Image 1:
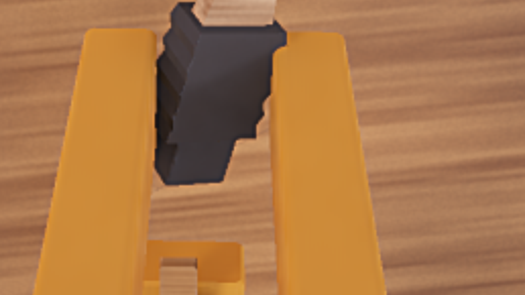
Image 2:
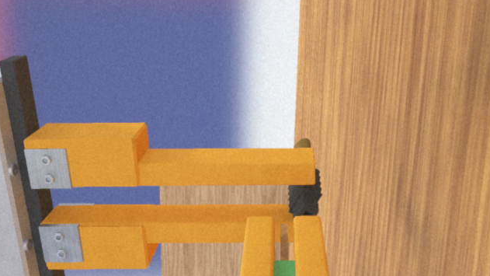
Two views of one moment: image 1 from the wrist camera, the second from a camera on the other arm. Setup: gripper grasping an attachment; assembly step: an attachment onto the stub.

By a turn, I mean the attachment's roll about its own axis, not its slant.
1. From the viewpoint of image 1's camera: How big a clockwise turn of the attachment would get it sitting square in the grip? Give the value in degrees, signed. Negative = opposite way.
26

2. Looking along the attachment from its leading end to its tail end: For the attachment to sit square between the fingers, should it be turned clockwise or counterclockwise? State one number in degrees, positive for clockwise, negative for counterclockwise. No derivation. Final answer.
-26

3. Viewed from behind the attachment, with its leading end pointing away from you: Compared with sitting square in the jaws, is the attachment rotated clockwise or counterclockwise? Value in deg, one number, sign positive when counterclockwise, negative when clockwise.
26

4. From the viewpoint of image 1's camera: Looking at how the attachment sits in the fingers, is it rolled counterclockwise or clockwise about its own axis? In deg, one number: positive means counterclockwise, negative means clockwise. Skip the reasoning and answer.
26
